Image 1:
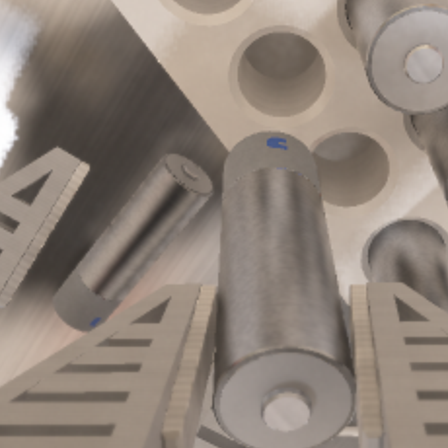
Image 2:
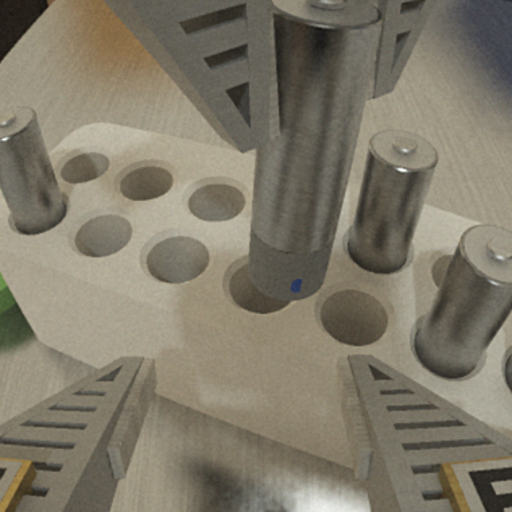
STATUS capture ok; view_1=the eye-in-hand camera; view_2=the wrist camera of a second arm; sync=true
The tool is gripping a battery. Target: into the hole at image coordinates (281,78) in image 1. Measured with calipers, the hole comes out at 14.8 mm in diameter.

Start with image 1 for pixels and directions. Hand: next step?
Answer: Swing the battery's rear end 2 deg left, pivoting on its tip. Shift the battery 0.18 cm right and 1.01 cm closer to the camera. Then push it straight in.
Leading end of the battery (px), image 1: [270, 172]
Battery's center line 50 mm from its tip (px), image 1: [285, 404]
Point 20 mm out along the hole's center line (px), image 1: [282, 124]
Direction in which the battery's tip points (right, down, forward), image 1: [-0.06, -0.50, 0.86]
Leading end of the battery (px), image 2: [286, 271]
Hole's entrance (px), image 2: [262, 282]
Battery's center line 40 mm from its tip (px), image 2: [315, 73]
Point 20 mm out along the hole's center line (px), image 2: [265, 215]
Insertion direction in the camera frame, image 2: [-0.01, 0.59, 0.81]
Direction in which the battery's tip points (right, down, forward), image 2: [-0.05, 0.59, 0.80]
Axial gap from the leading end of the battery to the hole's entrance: 1.48 cm
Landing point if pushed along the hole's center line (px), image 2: [282, 317]
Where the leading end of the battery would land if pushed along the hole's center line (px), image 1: [270, 135]
